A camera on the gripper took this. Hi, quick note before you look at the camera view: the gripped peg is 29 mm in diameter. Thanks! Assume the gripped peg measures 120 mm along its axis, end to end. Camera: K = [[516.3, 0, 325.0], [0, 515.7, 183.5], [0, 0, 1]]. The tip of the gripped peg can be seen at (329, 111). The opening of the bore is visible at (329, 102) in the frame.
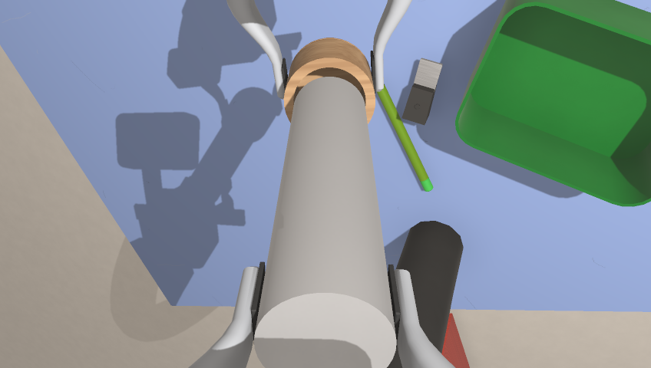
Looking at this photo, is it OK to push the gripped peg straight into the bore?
Yes. It's lined up and straight, so slide it straight in.
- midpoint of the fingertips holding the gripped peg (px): (326, 279)
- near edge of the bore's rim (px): (330, 67)
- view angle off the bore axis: 22 degrees
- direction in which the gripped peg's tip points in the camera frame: [0.01, -0.52, 0.85]
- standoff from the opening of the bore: 9 mm
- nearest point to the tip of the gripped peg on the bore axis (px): (329, 111)
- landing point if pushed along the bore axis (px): (329, 102)
